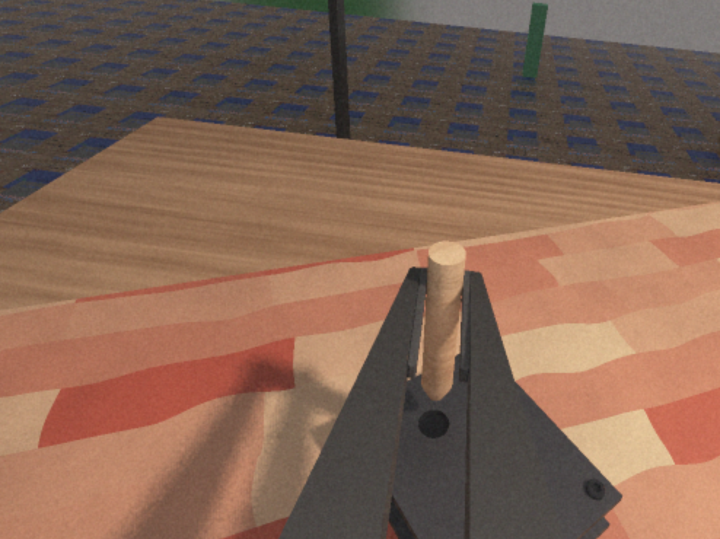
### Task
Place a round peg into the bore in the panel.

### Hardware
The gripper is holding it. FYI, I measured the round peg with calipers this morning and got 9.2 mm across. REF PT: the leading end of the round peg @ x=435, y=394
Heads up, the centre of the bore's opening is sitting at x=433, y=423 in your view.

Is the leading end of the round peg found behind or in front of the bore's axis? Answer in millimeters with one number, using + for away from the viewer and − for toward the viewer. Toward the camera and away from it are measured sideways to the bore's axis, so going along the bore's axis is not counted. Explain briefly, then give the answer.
Tip at x=435, y=394, bore at x=433, y=423
Gap along the axis ≈ 10.7 mm
Pushed straight in, it lands at x=434, y=415
Its miss has a component of 7.9 px away from the viewer
Scale that way ≈ 2.9 px/mm
Offset = 7.9 / 2.9 = 2.7 mm
Final answer: 2.7
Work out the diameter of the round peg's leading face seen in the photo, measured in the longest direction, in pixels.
15
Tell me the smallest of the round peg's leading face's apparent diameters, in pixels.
13
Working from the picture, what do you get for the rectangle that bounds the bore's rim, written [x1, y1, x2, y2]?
[418, 409, 449, 438]
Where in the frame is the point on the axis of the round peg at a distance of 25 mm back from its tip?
x=440, y=337
